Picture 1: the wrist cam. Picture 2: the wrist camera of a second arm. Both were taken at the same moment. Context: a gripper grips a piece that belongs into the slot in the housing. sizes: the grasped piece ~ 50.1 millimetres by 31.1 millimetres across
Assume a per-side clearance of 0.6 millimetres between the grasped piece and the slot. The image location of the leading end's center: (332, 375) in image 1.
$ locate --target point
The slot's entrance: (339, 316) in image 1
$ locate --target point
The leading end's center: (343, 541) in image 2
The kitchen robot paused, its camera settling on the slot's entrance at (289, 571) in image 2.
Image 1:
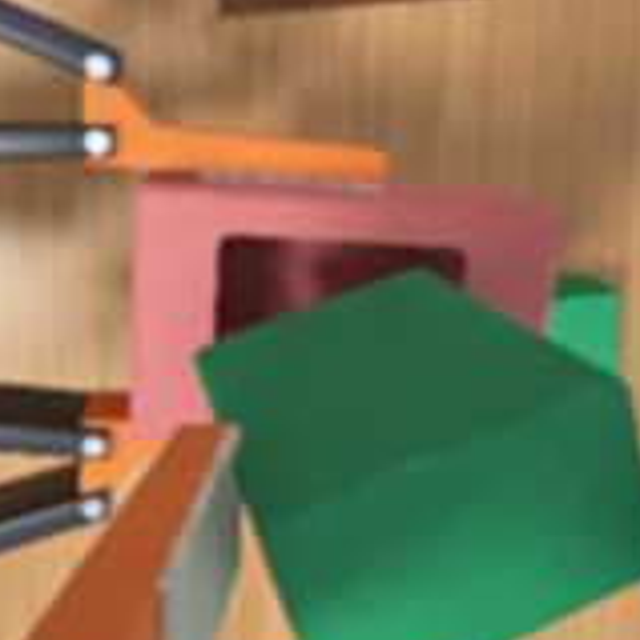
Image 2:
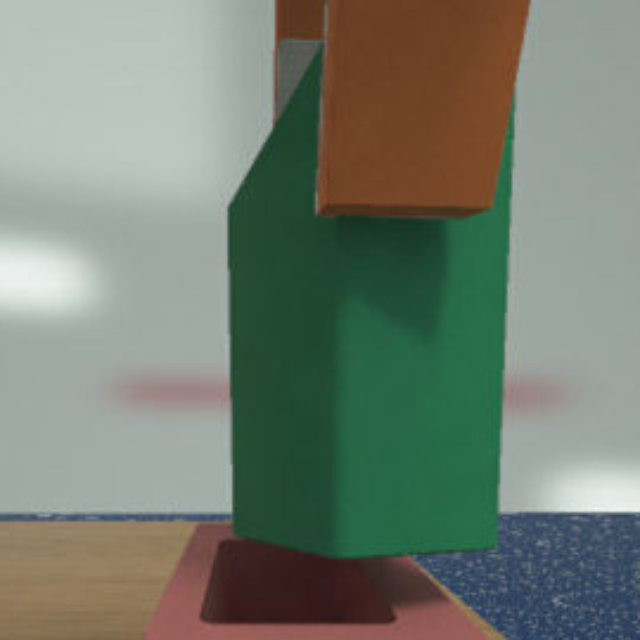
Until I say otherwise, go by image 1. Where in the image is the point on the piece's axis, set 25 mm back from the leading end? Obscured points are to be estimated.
(369, 419)

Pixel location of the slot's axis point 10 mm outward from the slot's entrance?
(344, 330)

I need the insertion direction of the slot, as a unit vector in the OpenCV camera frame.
[-0.13, -0.24, 0.96]

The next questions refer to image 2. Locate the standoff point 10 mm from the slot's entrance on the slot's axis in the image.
(290, 524)

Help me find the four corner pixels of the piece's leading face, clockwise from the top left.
(233, 536), (344, 531), (499, 550), (340, 560)

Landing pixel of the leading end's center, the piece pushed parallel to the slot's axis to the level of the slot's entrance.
(341, 573)

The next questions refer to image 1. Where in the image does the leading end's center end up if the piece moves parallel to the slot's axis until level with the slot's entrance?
(329, 364)

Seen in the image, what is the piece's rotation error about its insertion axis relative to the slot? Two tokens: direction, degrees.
anticlockwise 21.0

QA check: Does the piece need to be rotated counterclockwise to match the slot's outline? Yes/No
No

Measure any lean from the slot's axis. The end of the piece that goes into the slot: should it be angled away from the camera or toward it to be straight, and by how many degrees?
Away from the camera, 2.9°

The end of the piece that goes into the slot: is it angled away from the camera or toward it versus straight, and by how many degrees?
Toward the camera, 2.9°

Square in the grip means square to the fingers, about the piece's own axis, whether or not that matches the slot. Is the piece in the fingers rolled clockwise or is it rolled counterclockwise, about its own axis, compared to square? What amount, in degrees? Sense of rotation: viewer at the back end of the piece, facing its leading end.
17.2° counterclockwise

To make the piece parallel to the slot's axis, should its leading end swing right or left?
right

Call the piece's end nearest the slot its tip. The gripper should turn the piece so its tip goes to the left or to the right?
So the tip goes to the right.

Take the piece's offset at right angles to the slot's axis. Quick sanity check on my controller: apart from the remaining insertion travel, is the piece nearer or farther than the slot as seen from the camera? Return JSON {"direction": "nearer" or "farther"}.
{"direction": "farther"}

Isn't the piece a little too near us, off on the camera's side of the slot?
No

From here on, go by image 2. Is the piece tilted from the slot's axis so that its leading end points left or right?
right

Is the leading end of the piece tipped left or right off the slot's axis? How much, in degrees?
2.0° right
